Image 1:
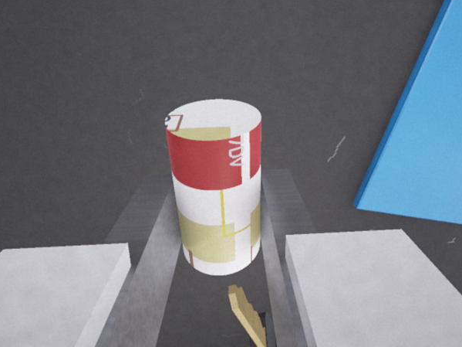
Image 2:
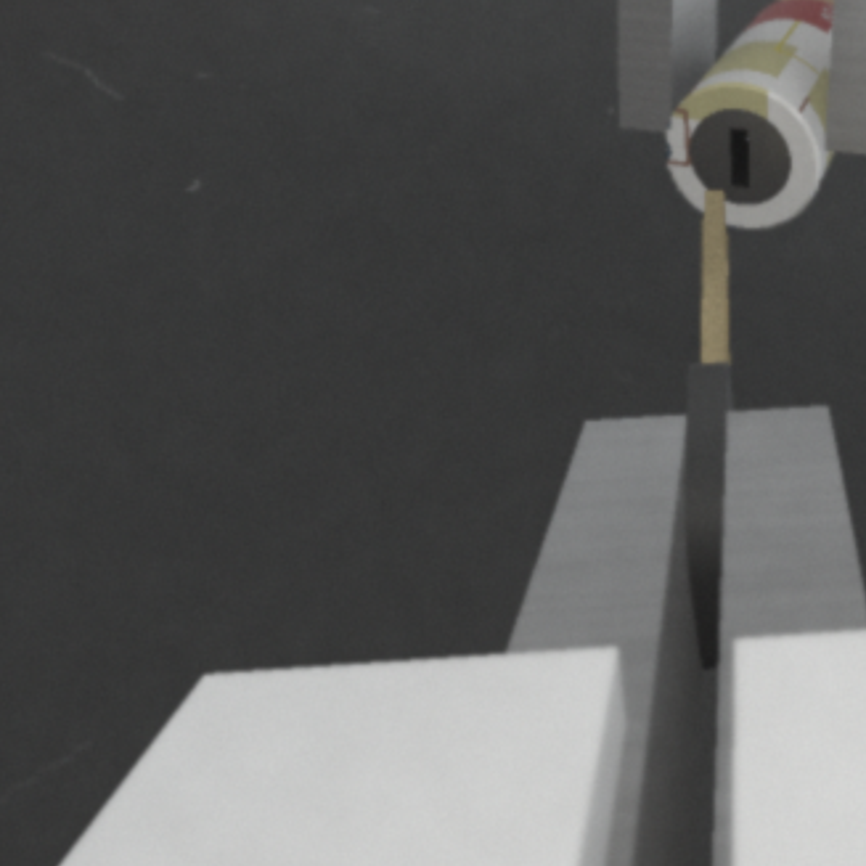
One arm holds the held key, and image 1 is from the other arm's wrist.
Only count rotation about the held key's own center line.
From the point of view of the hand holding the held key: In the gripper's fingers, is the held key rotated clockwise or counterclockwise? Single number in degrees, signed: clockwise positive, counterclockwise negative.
0
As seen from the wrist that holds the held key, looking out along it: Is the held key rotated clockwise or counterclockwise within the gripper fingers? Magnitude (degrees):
0°
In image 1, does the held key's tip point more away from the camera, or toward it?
toward
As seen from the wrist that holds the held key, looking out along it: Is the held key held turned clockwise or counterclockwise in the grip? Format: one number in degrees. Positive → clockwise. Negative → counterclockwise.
0
